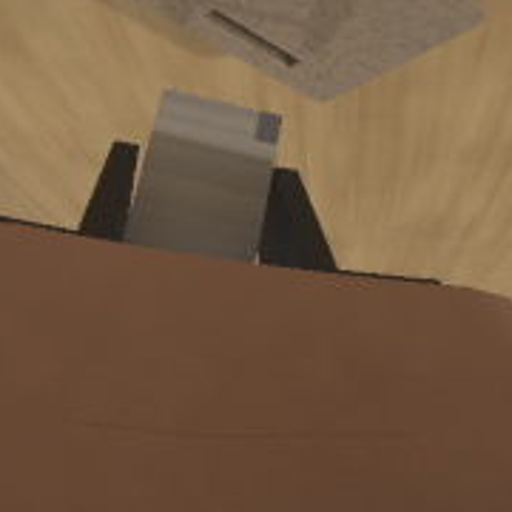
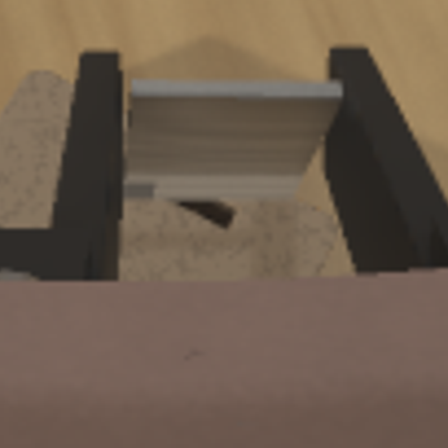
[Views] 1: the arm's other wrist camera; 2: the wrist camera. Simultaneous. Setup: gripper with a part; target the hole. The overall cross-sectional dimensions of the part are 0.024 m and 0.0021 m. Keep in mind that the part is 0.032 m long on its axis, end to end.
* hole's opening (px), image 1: (253, 41)
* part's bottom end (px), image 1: (222, 103)
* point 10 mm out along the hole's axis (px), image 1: (248, 77)
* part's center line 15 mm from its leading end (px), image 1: (206, 174)
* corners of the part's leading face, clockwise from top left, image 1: (163, 86), (282, 115), (280, 119), (162, 91)
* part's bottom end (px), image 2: (206, 193)
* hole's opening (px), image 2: (162, 183)
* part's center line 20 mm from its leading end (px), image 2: (225, 133)
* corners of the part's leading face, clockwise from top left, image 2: (119, 185), (290, 186), (291, 200), (119, 199)
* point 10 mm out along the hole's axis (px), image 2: (164, 165)
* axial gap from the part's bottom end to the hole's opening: 22.5 mm
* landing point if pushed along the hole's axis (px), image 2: (196, 229)
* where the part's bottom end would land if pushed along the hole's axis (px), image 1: (235, 15)
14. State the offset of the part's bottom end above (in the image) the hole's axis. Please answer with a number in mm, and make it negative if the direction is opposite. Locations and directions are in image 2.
-7.9
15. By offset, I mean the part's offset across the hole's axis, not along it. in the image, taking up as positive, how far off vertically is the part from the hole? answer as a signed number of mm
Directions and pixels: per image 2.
-7.9 mm
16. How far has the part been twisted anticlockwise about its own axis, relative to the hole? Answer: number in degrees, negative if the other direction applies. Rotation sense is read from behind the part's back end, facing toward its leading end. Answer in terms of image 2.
+29
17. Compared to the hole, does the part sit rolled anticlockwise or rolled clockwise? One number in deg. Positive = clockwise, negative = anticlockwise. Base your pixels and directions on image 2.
-29
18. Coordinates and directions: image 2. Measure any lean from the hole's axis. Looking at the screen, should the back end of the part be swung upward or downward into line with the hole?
downward
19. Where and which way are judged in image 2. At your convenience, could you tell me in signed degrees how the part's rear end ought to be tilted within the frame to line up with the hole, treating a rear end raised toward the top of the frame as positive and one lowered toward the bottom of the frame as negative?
-7°
